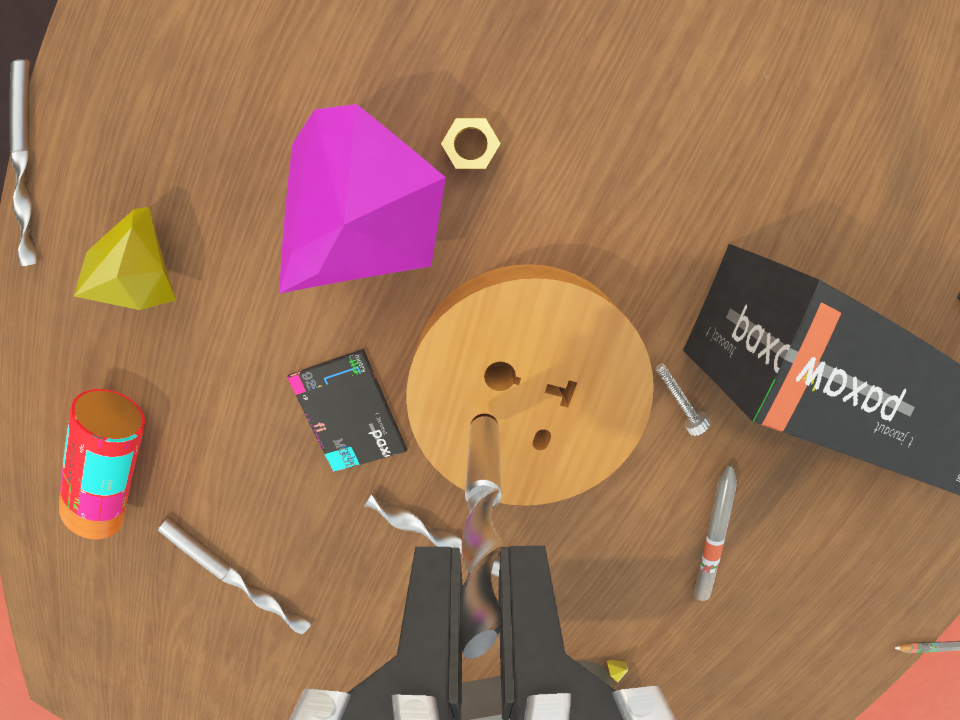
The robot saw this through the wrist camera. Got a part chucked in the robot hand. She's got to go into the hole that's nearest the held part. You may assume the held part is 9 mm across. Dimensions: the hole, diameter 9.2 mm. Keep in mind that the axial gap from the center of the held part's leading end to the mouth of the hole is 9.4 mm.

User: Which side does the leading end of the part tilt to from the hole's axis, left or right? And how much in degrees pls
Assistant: 1 degree right

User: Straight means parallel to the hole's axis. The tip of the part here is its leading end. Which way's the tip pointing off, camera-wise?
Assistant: Away from the camera.

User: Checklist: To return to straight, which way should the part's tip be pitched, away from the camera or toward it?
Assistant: The tip should be pitched 2° toward the camera.

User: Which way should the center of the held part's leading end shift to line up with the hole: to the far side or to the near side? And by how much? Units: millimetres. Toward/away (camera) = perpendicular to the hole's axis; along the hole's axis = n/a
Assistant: 4.1 mm to the far side

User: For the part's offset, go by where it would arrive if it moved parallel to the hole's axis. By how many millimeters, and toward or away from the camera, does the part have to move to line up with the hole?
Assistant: 4.1 mm away from the camera.

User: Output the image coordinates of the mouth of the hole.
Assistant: [484, 426]

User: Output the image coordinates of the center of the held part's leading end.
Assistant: [484, 428]

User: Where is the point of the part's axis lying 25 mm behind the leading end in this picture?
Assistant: [483, 468]

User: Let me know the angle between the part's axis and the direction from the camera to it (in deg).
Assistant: 26

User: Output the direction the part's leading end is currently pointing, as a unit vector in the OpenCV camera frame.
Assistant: [0.02, -0.32, 0.95]

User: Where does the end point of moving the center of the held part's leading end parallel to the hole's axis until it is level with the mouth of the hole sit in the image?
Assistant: [484, 414]
